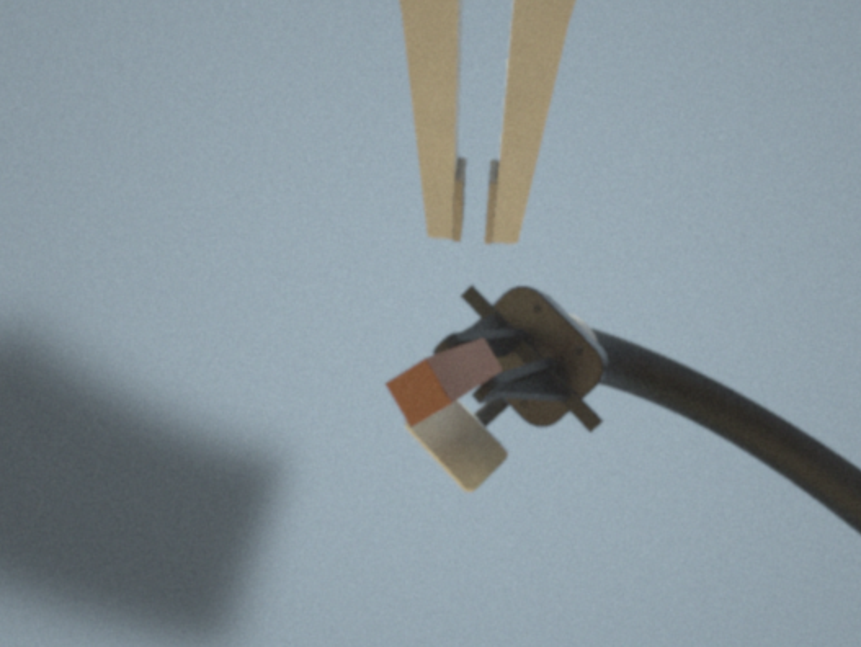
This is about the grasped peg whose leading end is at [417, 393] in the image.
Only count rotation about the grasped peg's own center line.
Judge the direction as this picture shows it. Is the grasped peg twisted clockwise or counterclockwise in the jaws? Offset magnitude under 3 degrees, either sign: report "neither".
Clockwise
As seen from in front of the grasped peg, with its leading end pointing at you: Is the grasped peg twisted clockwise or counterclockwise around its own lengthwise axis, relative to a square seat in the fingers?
Clockwise
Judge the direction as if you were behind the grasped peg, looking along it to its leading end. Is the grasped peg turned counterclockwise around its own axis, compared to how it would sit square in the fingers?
Yes
